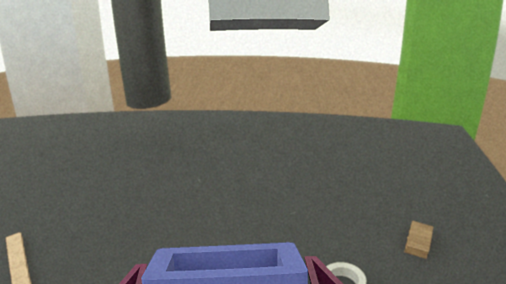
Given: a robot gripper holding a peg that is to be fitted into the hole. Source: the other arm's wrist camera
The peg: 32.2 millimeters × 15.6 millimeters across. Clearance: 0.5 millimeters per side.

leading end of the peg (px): (267, 24)
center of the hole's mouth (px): (224, 259)
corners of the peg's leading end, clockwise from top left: (209, 20), (330, 20), (315, 30), (209, 31)
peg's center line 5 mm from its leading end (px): (266, 8)
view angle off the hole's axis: 71°
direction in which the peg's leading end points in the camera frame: [0.05, 0.96, 0.27]
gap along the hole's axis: 67.9 mm
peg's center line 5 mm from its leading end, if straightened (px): (266, 8)
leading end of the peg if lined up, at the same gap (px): (212, 26)
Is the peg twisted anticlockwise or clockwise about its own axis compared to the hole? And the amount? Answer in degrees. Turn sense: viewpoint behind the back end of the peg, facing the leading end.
anticlockwise, 3°
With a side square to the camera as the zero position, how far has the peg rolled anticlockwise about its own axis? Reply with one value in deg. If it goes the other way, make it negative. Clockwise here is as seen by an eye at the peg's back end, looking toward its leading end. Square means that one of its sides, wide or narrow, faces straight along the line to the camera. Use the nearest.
+9
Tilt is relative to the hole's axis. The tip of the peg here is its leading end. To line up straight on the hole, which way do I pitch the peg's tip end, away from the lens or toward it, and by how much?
Toward the lens, 2°
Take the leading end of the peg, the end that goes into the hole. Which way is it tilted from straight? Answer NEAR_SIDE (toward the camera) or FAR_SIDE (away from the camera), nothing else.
FAR_SIDE
